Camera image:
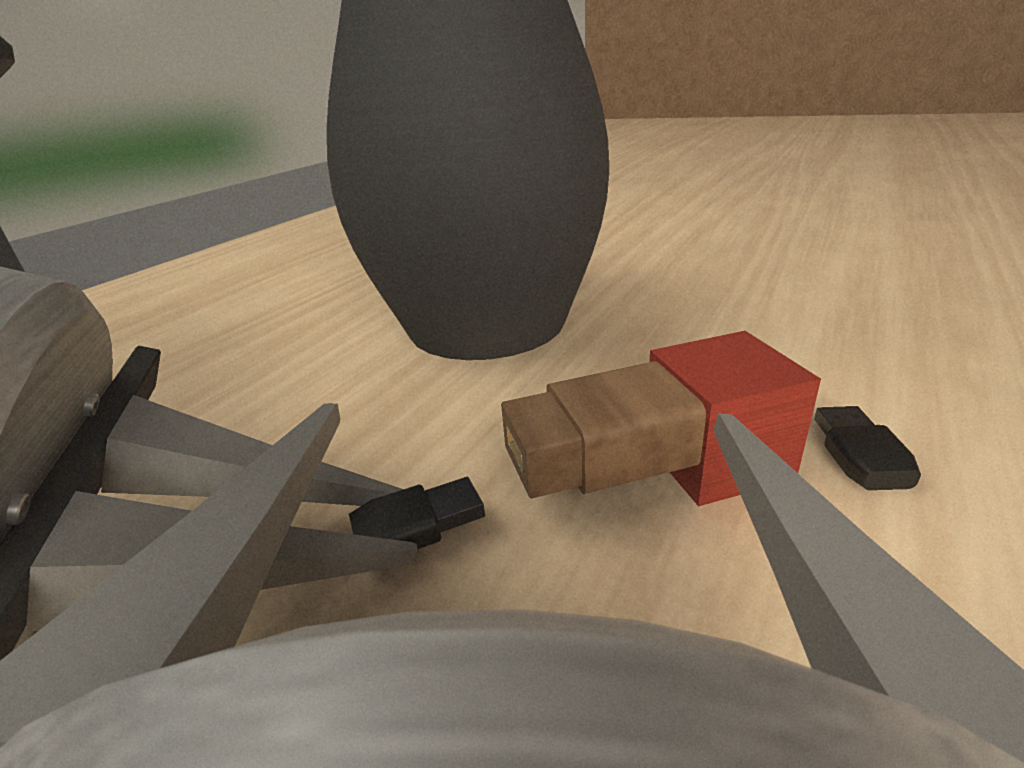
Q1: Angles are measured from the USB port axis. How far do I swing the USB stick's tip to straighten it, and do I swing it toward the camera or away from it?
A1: 4.8°, toward the camera

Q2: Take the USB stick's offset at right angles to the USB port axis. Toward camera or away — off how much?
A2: 9 mm away from the camera.

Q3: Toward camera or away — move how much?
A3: 9 mm toward the camera.

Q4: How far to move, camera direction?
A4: 9 mm toward the camera.

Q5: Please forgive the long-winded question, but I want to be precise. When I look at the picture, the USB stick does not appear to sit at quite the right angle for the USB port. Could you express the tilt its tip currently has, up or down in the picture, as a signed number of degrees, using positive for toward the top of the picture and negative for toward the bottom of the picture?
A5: +4.6°

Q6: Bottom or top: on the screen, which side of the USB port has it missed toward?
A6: bottom

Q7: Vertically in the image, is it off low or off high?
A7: Low
